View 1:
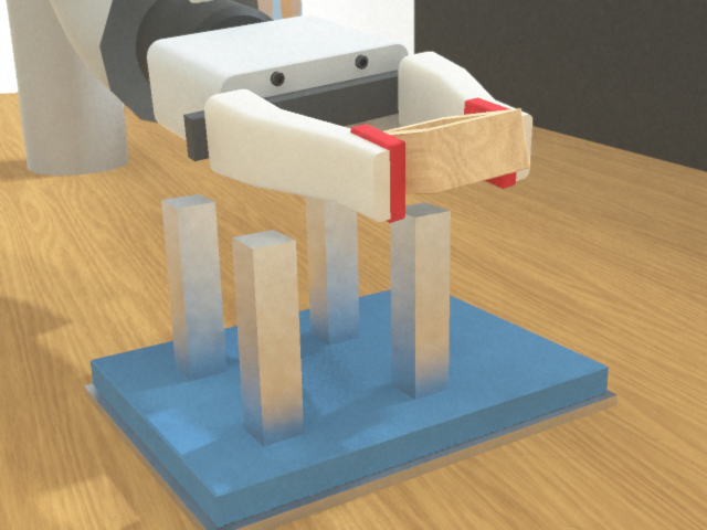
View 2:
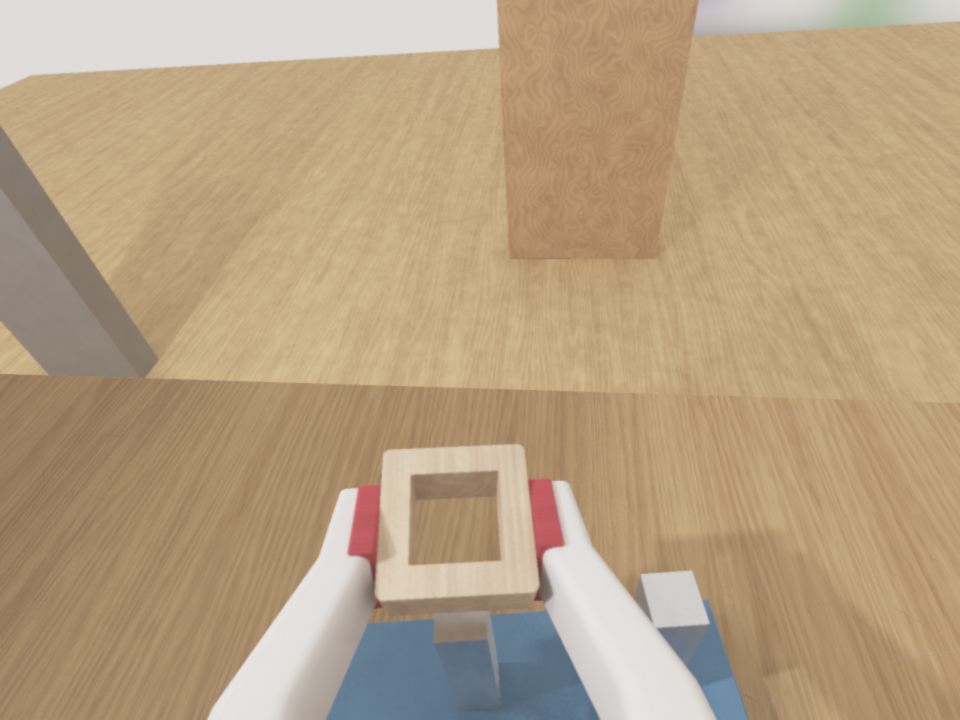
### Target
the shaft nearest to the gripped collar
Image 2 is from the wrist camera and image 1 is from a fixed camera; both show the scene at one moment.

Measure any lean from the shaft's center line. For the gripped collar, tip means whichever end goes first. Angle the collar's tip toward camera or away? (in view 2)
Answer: toward
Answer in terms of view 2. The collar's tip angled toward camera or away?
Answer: away
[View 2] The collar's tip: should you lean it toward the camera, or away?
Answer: toward
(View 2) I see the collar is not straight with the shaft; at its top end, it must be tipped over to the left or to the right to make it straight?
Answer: It must be tipped to the left.
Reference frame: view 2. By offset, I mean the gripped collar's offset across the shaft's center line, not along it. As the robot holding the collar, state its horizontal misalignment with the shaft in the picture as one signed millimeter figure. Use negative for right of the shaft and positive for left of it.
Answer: -3.8 mm
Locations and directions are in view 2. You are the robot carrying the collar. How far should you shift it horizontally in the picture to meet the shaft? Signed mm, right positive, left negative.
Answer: -3.8 mm
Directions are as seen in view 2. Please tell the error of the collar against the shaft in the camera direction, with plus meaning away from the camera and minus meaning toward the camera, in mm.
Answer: +13.9 mm
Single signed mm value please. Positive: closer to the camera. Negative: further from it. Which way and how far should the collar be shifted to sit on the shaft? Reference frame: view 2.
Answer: 13.9
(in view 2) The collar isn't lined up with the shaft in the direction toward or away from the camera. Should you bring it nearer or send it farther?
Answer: Nearer
